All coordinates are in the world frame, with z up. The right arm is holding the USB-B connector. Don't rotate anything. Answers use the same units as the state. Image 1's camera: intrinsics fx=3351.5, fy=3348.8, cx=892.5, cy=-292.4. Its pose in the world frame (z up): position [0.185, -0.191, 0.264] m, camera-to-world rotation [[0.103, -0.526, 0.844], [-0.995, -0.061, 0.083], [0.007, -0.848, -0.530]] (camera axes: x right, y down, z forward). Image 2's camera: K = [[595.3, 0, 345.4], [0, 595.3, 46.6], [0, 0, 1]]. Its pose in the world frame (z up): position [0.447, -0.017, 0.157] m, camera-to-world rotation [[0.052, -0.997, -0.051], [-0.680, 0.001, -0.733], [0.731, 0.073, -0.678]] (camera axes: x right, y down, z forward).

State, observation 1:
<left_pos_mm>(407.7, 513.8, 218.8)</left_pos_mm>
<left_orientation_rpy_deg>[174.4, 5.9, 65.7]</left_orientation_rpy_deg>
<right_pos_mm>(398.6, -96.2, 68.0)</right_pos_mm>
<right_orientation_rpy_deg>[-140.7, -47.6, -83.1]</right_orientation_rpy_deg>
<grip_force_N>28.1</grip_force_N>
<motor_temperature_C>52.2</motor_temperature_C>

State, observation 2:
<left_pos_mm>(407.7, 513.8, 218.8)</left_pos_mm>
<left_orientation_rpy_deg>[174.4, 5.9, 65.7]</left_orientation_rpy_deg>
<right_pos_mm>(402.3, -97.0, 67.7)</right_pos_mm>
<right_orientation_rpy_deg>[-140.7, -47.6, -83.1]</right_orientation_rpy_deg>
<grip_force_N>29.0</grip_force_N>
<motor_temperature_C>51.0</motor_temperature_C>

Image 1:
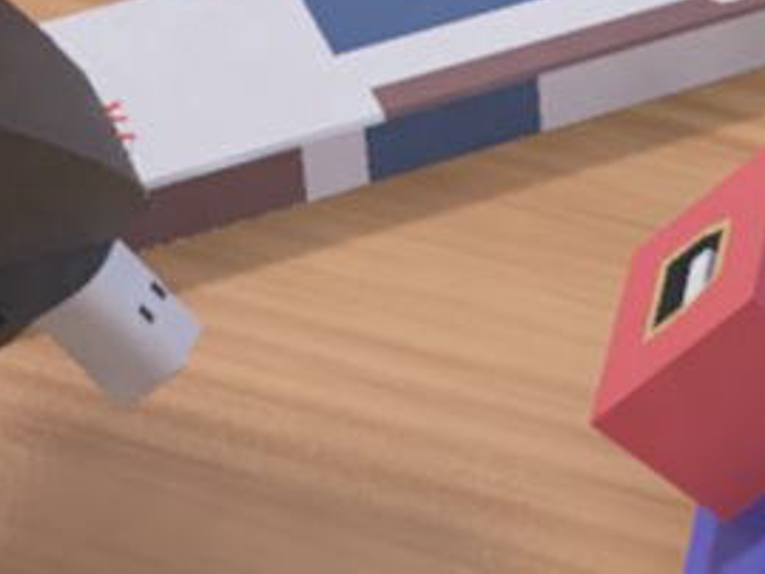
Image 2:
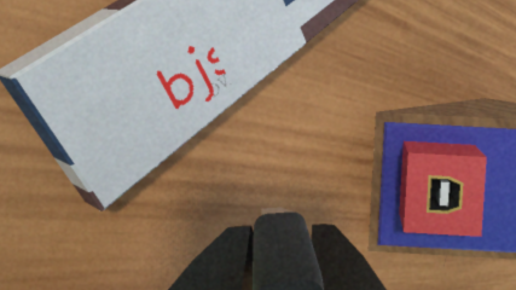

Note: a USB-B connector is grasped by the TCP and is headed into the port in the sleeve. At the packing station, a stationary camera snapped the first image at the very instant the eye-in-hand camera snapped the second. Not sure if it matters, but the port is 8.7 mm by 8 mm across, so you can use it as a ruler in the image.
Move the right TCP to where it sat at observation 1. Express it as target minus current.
(-3.7, 0.8, 0.3)
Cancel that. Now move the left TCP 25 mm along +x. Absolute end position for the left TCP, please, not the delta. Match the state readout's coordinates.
(432.7, 513.8, 218.8)
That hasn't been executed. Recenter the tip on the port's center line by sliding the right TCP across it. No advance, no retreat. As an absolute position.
(403.9, -125.1, 98.7)
